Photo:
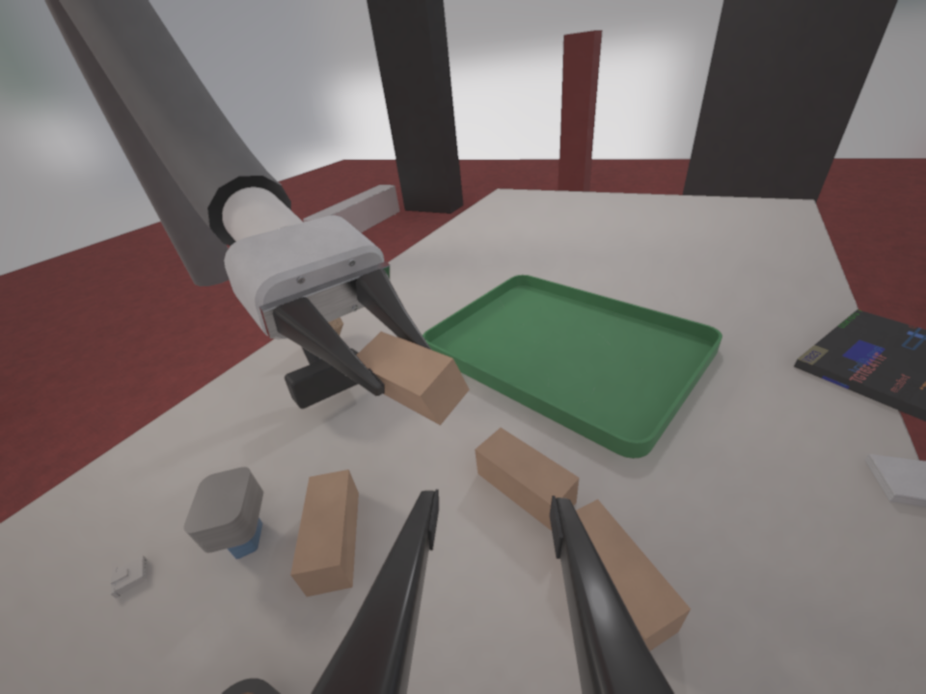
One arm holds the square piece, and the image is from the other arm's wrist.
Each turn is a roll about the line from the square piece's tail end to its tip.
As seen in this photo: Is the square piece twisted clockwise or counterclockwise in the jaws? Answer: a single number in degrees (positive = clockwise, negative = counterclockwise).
-19
